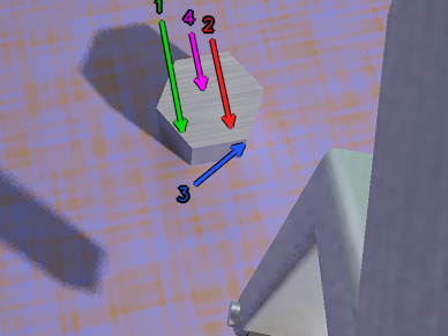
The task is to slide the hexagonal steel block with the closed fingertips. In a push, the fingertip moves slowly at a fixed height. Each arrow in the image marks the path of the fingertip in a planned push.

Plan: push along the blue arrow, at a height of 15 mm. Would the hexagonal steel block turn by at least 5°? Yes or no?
Yes
